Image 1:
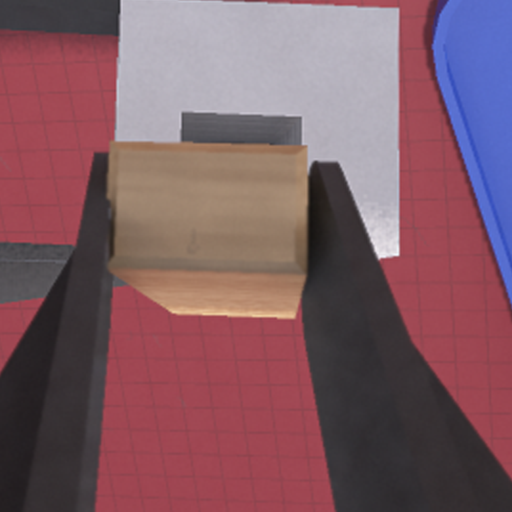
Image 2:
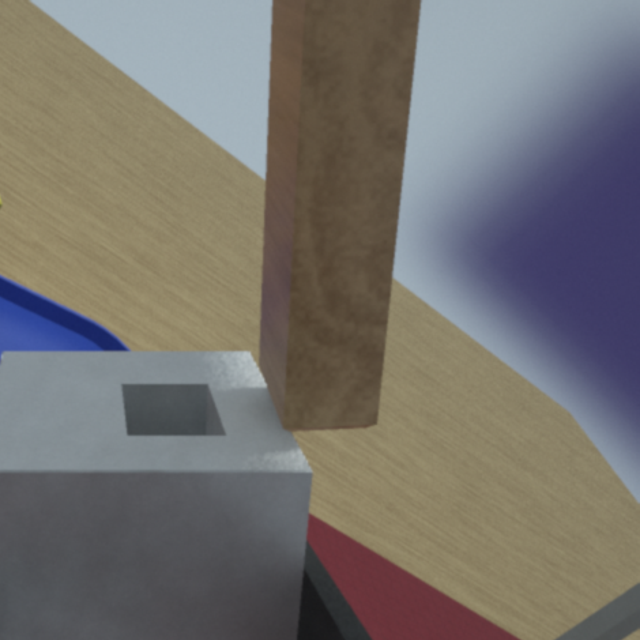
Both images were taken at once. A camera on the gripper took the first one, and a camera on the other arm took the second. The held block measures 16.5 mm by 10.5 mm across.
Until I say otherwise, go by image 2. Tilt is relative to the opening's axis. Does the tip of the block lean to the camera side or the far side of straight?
It leans to the far side, by 7°.
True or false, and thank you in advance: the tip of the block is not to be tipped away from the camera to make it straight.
True
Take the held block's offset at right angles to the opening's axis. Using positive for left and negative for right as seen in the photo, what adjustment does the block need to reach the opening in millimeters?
+17.0 mm
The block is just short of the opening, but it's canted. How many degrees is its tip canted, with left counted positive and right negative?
-2°
